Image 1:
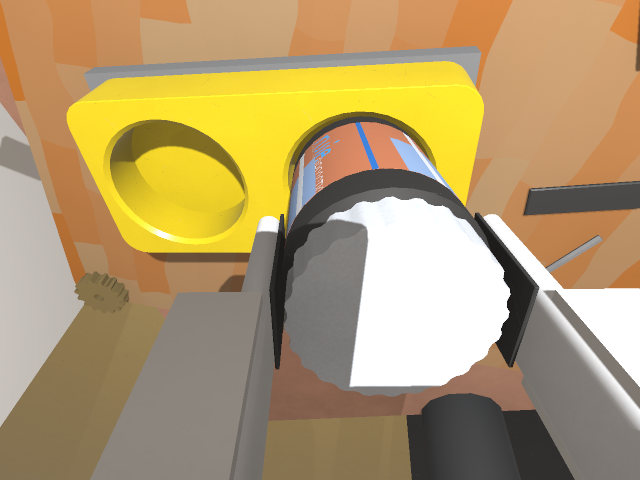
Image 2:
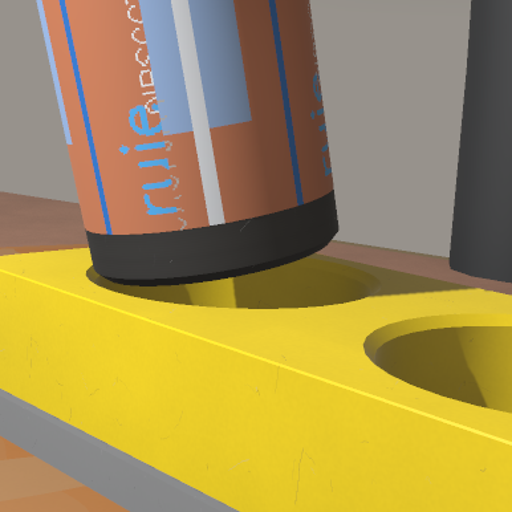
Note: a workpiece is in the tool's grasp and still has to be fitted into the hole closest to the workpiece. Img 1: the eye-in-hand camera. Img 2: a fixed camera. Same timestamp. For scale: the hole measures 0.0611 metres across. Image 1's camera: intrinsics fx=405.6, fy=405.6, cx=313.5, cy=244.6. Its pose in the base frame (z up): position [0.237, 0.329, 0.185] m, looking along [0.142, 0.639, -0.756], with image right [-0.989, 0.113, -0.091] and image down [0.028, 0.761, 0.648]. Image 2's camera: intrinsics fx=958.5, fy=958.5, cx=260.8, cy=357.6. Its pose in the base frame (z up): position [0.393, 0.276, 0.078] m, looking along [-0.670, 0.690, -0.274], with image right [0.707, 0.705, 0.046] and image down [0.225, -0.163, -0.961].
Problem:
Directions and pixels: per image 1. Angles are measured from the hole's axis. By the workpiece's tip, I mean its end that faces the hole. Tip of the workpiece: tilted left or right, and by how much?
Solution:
Left by 6°
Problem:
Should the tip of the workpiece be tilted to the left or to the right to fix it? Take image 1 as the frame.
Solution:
The tip should be tilted to the right.
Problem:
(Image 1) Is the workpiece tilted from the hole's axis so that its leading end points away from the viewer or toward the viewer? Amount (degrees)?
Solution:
away, 10°
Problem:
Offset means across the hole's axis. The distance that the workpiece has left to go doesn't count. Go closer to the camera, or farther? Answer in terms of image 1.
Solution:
Farther.
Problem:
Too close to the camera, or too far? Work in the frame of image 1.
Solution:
Too close.
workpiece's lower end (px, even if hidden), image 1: (358, 182)
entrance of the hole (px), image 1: (358, 186)
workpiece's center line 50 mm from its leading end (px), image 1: (374, 243)
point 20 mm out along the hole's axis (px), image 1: (357, 213)
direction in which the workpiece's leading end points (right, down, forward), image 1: [-0.01, -0.51, 0.86]
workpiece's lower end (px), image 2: (217, 254)
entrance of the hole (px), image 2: (234, 275)
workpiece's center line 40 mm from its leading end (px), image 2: (185, 63)
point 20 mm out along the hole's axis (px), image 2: (238, 184)
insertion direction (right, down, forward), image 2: [-0.05, 0.96, 0.27]
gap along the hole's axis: 5.1 mm
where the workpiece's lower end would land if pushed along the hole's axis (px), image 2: (217, 277)
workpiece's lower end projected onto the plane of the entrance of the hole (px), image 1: (358, 175)
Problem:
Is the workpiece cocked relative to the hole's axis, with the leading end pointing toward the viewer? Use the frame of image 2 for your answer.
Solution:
no
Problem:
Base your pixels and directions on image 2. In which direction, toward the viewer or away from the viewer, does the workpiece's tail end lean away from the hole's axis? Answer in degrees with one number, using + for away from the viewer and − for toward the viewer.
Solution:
-2
